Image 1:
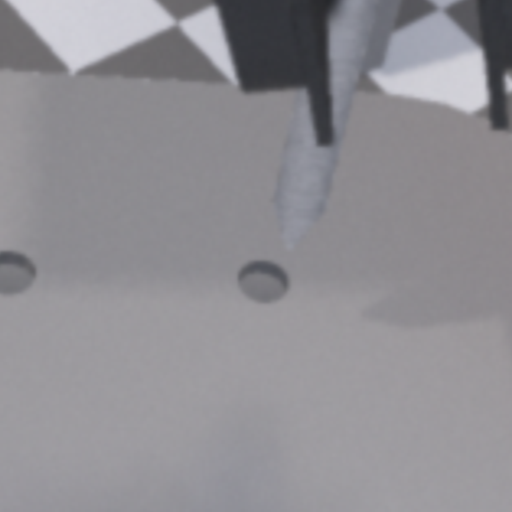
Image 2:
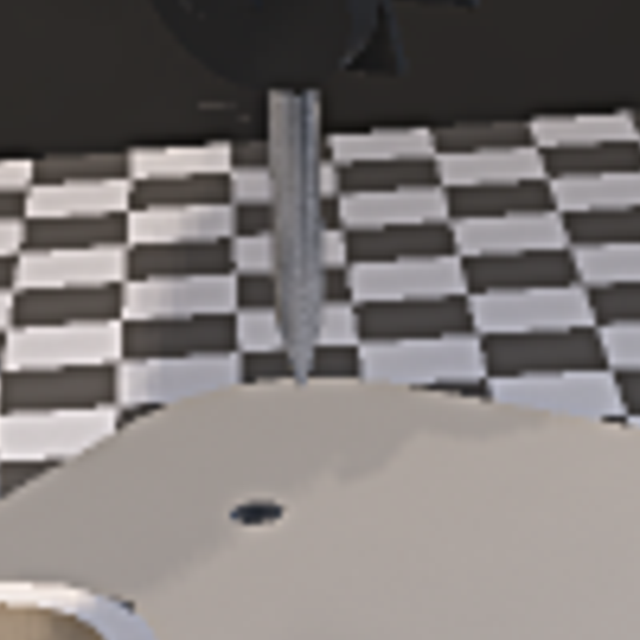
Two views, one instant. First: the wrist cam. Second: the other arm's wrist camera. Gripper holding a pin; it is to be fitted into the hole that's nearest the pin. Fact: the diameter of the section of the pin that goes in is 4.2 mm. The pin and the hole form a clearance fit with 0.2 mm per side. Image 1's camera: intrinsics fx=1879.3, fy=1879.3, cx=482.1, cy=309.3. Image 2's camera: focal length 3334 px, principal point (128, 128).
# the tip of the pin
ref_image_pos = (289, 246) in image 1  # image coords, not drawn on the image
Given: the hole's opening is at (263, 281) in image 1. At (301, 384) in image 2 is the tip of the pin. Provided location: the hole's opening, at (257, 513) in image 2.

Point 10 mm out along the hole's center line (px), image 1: (277, 212)
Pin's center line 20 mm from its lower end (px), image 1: (324, 96)
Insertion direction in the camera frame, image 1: [-0.21, 0.57, 0.80]
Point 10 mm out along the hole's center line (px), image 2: (248, 406)
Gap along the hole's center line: 12.8 mm
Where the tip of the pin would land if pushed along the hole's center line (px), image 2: (312, 522)
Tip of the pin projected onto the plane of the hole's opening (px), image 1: (270, 333)
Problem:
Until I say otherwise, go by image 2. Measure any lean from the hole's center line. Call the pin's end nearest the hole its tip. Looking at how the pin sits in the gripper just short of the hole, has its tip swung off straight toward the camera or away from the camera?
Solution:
Its tip has swung 2.4° away from the camera.
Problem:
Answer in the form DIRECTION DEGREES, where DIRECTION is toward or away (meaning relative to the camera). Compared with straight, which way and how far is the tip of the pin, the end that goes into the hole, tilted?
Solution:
away 2.4
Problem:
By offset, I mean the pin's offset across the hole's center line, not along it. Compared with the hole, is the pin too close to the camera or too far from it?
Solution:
Too close
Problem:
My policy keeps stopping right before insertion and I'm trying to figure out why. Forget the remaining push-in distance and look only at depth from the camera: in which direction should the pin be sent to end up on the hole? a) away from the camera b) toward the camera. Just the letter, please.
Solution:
a
